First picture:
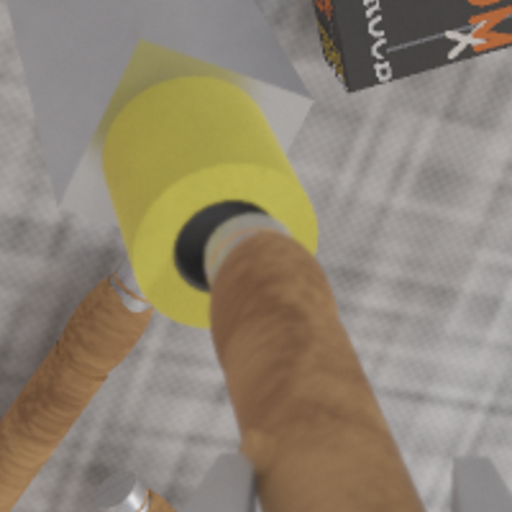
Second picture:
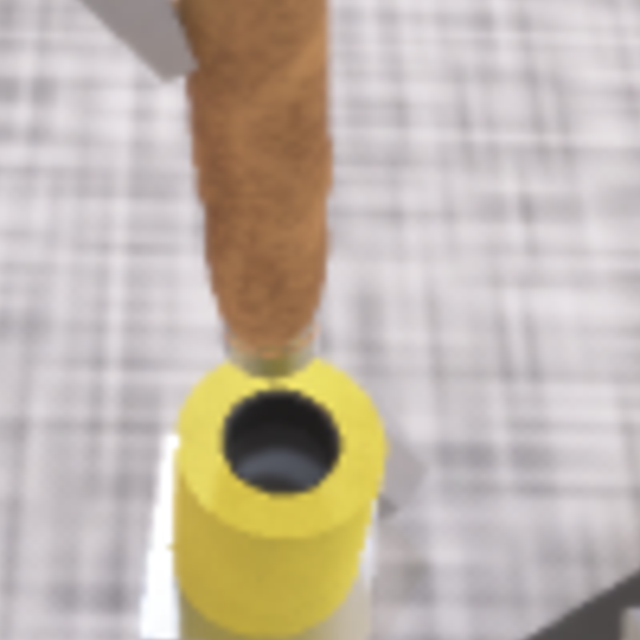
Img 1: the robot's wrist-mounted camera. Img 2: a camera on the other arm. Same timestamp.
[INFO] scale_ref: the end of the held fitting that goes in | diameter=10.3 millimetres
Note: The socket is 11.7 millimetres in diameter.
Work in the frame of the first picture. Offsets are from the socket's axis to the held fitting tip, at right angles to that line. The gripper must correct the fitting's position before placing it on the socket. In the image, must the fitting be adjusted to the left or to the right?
To the left
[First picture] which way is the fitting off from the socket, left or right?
right
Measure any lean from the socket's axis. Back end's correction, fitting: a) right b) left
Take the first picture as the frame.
a
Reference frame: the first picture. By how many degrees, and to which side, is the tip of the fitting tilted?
1.9° to the right
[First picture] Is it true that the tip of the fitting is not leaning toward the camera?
Yes
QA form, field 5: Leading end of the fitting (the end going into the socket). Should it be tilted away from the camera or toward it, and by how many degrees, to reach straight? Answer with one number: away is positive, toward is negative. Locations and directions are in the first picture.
-7.2°
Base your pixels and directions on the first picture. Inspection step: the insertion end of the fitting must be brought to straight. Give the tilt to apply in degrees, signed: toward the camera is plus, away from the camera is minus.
7.2°
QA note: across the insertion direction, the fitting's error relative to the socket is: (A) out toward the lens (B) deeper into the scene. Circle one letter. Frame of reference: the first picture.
A
